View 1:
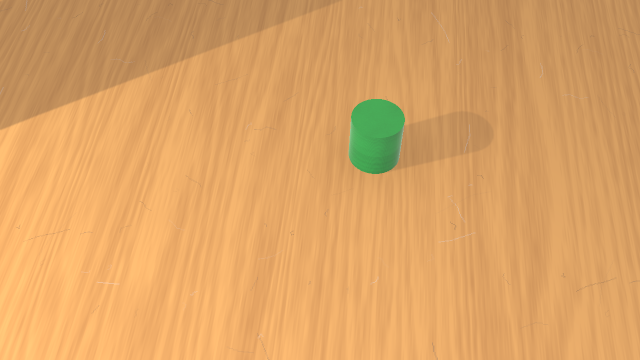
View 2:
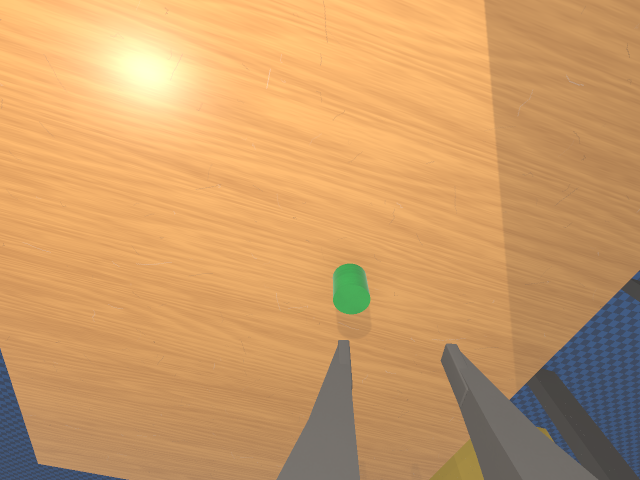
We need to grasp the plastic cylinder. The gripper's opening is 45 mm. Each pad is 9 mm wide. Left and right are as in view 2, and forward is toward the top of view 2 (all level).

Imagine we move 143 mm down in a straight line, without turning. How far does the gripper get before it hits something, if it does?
All the way
